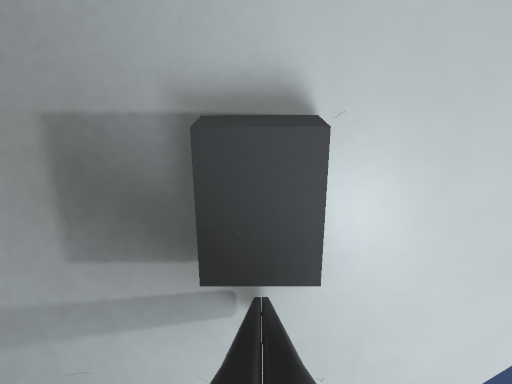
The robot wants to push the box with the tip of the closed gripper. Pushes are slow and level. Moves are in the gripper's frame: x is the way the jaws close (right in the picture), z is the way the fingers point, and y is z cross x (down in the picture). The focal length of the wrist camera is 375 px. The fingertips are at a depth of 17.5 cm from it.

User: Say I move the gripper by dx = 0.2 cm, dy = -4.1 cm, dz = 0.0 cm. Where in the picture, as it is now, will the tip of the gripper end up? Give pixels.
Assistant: (263, 229)

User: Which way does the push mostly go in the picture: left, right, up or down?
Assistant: up

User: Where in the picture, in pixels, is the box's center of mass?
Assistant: (259, 199)

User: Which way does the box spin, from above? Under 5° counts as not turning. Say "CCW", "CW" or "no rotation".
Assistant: no rotation
